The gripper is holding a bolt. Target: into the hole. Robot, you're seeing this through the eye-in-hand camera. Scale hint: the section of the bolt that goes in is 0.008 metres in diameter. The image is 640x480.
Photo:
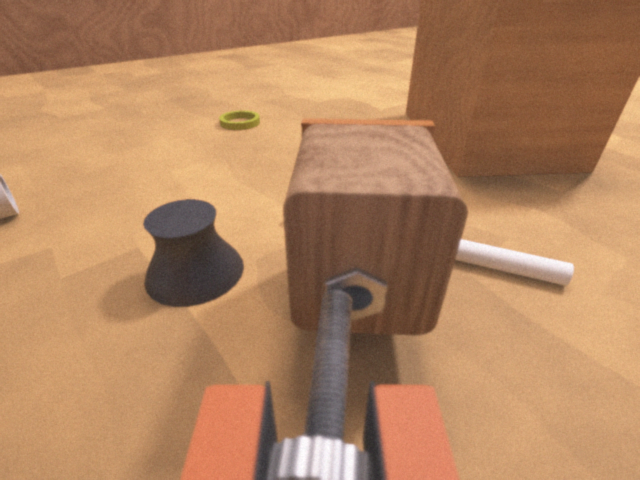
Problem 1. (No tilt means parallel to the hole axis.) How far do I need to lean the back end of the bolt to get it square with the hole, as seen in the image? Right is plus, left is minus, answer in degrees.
3°
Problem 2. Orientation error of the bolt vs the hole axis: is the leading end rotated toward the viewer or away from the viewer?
Toward
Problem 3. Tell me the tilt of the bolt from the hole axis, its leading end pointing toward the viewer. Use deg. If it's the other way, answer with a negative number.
4
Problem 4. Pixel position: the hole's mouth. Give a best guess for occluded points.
[355, 298]
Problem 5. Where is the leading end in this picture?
[337, 299]
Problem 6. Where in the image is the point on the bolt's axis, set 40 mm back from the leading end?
[320, 470]
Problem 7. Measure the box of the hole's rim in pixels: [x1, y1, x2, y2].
[337, 285, 373, 310]
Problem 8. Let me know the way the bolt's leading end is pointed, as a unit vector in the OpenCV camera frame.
[0.11, -0.64, 0.76]
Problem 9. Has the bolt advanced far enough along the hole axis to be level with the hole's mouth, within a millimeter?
Yes
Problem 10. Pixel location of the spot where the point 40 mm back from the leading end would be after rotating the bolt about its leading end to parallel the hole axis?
[332, 465]
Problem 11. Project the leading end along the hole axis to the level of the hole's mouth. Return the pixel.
[337, 298]
